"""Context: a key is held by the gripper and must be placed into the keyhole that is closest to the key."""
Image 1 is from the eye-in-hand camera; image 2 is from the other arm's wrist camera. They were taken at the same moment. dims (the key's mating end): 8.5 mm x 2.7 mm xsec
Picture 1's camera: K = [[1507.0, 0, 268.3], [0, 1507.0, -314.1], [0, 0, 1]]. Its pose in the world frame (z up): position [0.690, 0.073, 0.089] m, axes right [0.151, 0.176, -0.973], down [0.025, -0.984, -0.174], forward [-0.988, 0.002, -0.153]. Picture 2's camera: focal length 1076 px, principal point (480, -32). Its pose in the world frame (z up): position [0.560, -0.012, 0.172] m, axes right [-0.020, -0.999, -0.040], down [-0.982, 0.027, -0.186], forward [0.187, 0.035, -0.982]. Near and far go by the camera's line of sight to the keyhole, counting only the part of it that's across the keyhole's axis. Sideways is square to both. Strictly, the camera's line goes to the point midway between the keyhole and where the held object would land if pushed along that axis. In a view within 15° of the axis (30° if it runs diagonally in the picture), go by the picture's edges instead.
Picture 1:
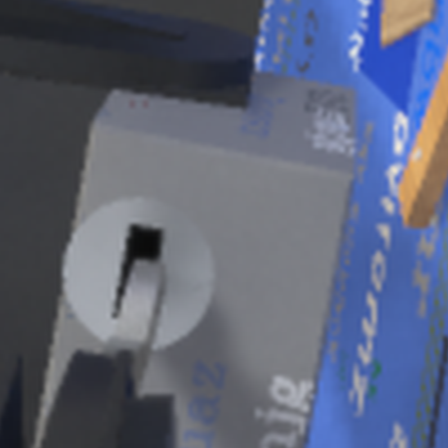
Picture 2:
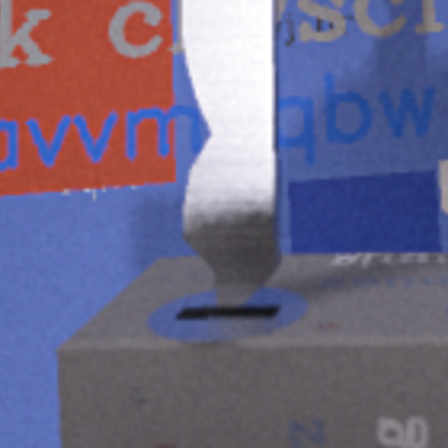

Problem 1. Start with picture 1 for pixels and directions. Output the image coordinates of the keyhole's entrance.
(138, 273)
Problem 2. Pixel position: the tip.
(152, 280)
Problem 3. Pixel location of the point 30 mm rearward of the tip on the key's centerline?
(97, 438)
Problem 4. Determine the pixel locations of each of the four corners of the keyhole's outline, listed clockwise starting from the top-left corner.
(129, 222), (165, 229), (147, 325), (112, 317)
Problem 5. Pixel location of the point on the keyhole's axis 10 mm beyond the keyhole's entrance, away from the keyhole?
(122, 316)
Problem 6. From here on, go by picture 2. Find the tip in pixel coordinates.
(233, 299)
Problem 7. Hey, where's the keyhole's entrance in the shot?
(229, 312)
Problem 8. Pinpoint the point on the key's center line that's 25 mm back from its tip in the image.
(228, 32)
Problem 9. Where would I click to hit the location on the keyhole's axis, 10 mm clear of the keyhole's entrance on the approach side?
(225, 204)
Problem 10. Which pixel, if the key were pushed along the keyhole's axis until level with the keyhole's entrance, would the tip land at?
(233, 307)
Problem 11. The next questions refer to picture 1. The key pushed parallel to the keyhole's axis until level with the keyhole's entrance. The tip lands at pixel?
(153, 277)
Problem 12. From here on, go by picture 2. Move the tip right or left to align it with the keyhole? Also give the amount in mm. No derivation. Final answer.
Left, 0.4 mm
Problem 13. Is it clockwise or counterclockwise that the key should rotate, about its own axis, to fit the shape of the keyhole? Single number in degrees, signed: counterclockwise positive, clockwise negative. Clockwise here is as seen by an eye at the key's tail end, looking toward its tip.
-1
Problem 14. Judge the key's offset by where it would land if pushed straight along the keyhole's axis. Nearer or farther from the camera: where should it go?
nearer
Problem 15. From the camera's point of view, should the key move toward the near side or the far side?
Toward the near side.
